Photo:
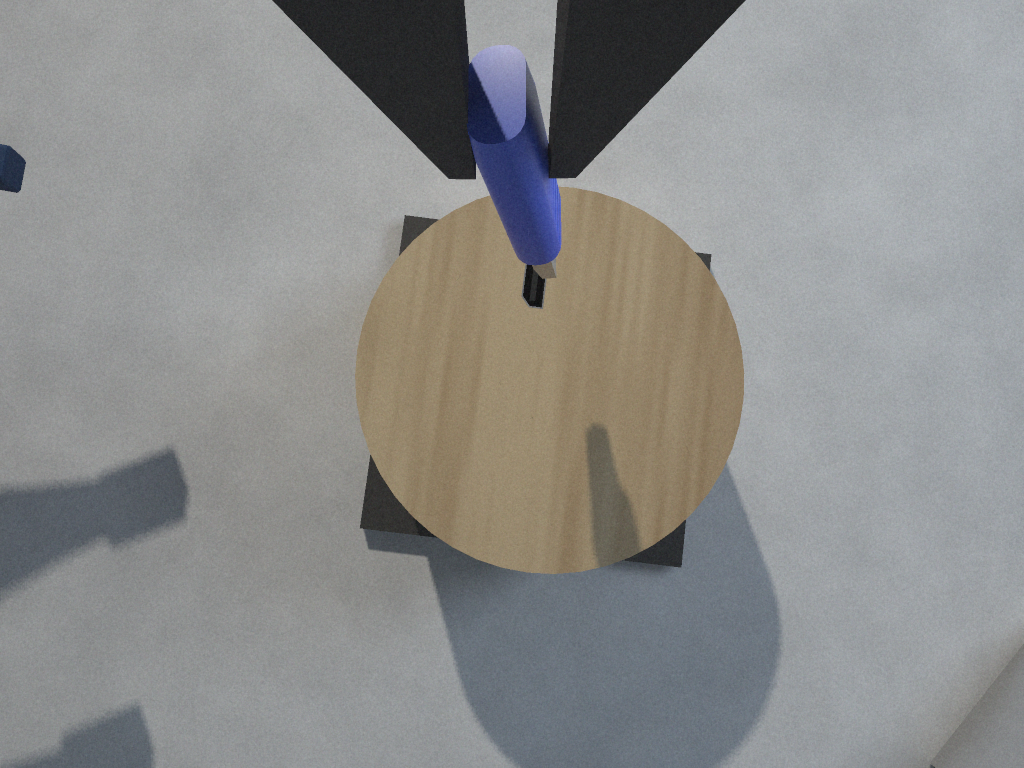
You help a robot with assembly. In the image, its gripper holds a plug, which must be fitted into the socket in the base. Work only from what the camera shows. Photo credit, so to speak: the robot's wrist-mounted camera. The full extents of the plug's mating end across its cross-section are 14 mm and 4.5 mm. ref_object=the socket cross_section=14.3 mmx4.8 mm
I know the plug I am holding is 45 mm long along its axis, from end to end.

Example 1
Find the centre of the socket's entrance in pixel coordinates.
(535, 277)

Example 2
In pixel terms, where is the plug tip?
(544, 246)

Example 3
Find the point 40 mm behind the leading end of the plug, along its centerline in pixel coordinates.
(504, 118)

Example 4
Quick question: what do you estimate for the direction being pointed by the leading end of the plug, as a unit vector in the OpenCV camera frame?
[0.19, 0.23, 0.96]

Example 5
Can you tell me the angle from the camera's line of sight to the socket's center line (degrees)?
15 degrees

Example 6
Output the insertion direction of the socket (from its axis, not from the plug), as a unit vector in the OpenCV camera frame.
[-0.02, 0.09, 1.00]

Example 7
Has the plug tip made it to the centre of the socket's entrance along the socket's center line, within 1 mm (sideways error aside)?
No

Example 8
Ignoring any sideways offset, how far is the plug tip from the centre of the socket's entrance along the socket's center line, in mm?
25.0 mm

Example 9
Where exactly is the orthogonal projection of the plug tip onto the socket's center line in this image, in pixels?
(542, 244)

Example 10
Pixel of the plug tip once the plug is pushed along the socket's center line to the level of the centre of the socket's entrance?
(537, 278)

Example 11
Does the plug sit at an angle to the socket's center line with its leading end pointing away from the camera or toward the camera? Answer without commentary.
Toward

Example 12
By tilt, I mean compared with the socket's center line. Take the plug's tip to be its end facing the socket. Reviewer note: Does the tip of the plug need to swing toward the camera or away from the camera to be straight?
The tip needs to swing 5° away from the camera.

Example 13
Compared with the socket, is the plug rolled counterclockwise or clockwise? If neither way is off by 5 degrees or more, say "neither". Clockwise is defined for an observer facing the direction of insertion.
Counterclockwise

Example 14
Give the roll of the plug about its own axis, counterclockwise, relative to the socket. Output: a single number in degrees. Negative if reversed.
7
